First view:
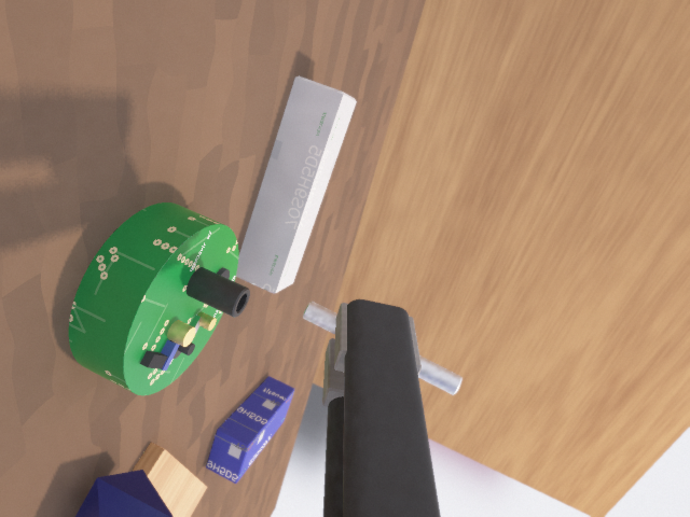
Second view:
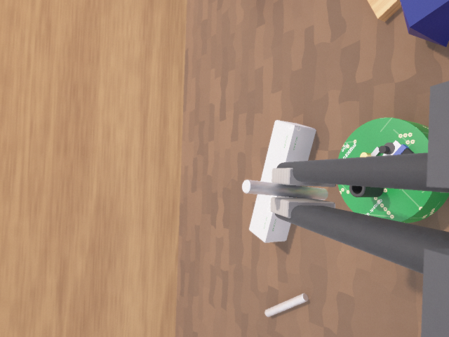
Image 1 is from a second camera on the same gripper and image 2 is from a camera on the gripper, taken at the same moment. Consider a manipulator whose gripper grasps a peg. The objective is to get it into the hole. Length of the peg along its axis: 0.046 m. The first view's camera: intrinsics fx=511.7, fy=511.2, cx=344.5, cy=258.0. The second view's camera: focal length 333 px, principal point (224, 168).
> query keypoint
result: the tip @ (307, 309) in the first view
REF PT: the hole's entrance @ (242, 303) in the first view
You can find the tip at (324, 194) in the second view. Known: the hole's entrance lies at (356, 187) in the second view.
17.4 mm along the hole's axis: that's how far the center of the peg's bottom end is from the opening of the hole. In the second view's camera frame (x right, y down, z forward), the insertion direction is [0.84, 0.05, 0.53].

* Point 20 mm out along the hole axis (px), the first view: (305, 332)
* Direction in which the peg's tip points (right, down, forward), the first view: [-0.89, -0.43, 0.15]
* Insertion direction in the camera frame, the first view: [-0.90, -0.38, 0.18]
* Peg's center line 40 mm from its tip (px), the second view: (257, 187)
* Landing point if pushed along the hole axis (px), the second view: (347, 194)
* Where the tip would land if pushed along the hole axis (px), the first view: (253, 284)
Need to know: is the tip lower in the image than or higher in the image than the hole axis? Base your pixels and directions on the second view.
Lower
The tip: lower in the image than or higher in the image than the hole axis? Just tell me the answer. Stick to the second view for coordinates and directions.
Lower
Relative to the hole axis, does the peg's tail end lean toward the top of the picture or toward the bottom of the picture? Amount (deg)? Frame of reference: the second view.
Up, 4°
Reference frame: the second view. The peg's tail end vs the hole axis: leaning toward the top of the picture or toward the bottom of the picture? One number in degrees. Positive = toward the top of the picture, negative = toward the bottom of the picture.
4
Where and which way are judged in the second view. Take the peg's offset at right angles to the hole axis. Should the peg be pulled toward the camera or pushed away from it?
pulled
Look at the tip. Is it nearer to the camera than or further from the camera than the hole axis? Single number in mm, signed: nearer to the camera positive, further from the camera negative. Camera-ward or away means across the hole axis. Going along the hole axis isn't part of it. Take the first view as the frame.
-1
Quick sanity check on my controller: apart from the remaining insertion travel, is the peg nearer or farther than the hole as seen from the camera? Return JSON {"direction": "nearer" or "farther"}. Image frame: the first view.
{"direction": "farther"}
